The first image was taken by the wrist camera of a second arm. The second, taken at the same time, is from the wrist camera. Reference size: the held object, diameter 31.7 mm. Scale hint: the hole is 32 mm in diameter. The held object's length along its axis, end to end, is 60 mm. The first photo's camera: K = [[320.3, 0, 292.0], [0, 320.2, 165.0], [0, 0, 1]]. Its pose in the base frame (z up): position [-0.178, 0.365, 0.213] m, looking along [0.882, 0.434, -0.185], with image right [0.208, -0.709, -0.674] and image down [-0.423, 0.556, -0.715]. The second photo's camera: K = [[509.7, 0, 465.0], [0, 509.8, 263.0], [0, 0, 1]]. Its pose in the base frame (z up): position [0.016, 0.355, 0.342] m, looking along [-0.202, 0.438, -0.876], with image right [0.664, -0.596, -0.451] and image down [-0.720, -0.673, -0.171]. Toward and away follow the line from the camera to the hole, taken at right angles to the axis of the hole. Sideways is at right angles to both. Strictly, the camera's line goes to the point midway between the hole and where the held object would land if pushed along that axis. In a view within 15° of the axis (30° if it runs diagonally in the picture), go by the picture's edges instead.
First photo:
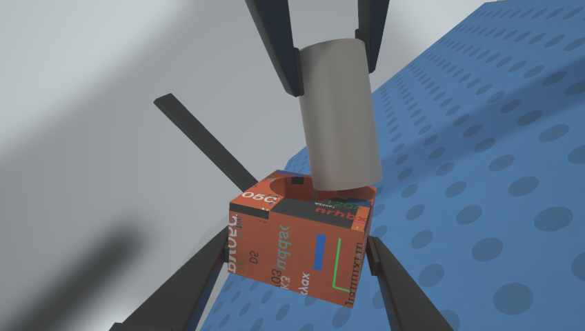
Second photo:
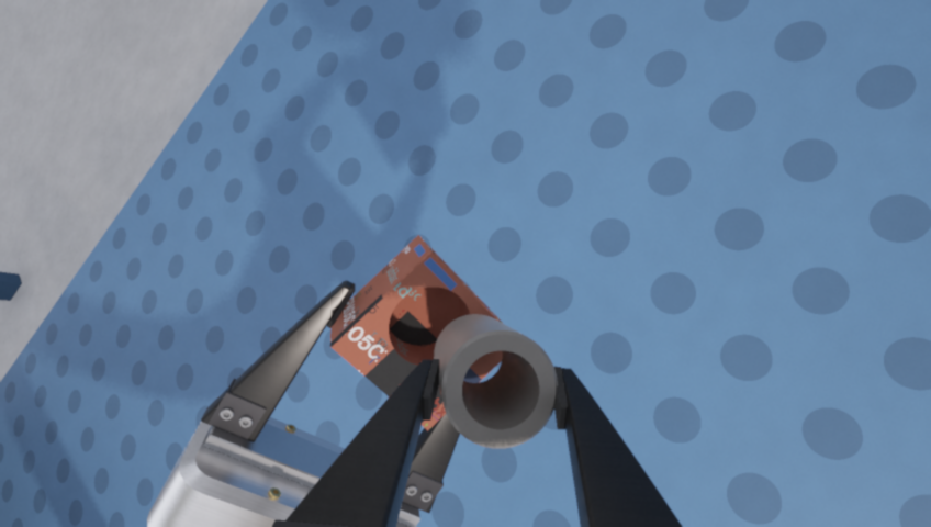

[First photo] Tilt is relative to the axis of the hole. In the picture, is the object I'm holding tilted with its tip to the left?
No
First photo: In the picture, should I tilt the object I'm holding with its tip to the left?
Yes
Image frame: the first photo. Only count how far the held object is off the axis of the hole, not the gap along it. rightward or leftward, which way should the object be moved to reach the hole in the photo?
leftward
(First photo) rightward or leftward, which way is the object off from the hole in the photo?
rightward
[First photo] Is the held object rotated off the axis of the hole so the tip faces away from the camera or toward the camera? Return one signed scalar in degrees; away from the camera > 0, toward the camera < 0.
-8
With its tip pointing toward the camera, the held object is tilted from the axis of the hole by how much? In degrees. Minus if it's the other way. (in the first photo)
8
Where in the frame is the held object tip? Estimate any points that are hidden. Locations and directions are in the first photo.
(347, 182)
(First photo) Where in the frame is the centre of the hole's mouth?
(303, 187)
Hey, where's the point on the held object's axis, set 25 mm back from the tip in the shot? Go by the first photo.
(339, 128)
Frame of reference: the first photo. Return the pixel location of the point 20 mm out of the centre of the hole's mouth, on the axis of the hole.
(307, 145)
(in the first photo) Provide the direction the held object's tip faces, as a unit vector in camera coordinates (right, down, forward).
[0.16, 0.98, 0.11]
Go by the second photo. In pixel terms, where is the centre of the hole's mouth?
(430, 327)
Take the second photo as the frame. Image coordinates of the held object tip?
(475, 355)
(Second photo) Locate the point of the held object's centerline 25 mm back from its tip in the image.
(483, 367)
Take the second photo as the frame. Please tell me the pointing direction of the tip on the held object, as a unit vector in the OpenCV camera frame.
[-0.10, 0.02, 1.00]
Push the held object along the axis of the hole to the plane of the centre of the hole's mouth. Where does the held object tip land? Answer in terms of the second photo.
(472, 350)
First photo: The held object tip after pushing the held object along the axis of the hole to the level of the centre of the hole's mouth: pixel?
(346, 192)
